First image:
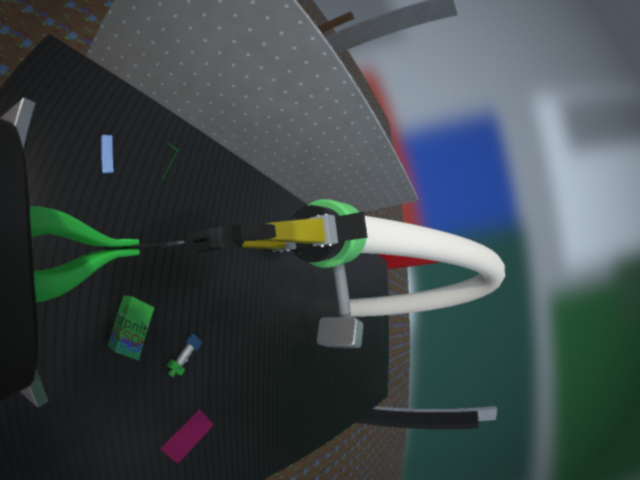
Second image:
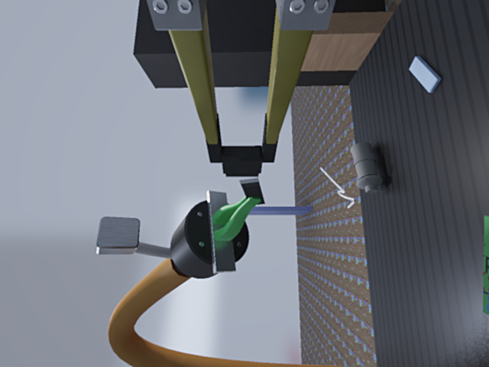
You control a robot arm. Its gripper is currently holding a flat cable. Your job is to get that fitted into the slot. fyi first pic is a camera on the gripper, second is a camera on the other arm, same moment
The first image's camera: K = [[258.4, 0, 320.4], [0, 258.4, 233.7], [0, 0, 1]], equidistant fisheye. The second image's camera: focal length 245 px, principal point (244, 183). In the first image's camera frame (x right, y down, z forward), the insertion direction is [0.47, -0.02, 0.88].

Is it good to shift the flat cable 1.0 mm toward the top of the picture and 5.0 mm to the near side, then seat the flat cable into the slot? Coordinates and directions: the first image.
No. Tilt the flat cable's back end 11° to the near side, pivoting on its leading end. Then make that move, and push it straight in.
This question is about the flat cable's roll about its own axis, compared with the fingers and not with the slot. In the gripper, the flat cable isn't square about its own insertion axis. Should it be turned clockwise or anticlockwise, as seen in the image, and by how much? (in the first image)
clockwise, 7°
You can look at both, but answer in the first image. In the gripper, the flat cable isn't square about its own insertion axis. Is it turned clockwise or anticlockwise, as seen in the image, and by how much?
anticlockwise, 7°
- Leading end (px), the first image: (179, 243)
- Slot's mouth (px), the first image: (199, 240)
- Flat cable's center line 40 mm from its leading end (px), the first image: (112, 248)
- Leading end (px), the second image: (248, 179)
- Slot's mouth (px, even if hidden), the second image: (242, 171)
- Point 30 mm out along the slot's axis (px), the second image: (242, 191)
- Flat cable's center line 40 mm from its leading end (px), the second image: (256, 202)
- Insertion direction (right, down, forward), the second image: [0.01, -0.52, -0.85]
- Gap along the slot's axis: 10.5 mm
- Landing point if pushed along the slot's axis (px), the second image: (248, 172)
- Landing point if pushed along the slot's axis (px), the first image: (194, 242)
